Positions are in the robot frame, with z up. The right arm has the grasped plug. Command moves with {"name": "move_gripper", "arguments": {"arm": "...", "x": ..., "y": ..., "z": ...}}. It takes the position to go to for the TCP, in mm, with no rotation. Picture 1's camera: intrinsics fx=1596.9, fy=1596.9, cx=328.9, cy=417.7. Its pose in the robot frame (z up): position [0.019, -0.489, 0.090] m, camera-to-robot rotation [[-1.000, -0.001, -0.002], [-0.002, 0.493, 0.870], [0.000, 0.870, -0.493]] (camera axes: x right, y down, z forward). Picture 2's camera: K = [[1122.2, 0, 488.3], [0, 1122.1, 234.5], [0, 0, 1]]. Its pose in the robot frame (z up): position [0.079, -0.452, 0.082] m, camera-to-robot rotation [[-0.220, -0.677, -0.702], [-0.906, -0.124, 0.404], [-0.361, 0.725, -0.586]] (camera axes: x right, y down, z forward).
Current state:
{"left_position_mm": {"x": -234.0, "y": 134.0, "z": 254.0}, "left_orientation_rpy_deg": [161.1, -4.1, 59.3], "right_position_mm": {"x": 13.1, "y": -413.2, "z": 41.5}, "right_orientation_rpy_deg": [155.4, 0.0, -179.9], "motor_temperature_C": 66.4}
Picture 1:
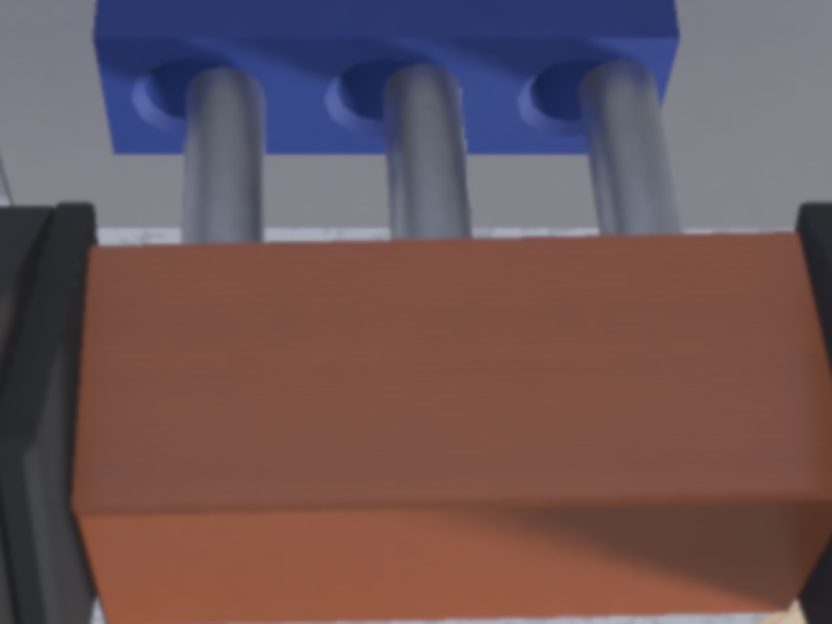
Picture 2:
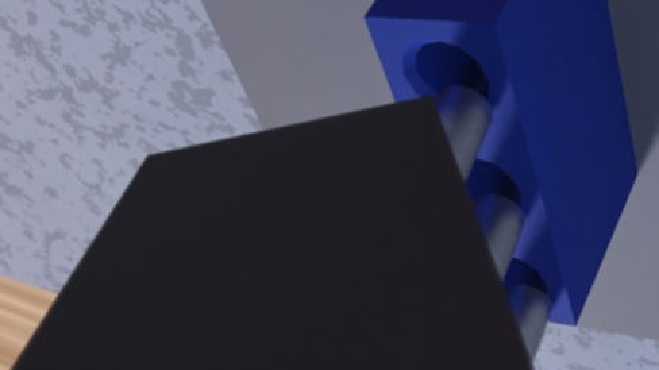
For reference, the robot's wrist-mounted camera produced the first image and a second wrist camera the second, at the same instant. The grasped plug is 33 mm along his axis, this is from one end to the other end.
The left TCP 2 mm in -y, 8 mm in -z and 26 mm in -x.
{"name": "move_gripper", "arguments": {"arm": "left", "x": -260.0, "y": 132.0, "z": 246.0}}
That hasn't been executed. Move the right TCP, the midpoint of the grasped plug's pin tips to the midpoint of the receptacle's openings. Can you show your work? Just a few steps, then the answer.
Now at {"x": 13.1, "y": -413.2, "z": 41.5}
Move by {"x": 2.2, "y": 1.4, "z": -0.6}
x: 13.1 + 2.2 = 15.3
y: -413.2 + 1.4 = -411.8
z: 41.5 - 0.6 = 40.9
=> {"name": "move_gripper", "arguments": {"arm": "right", "x": 15.3, "y": -411.8, "z": 40.9}}
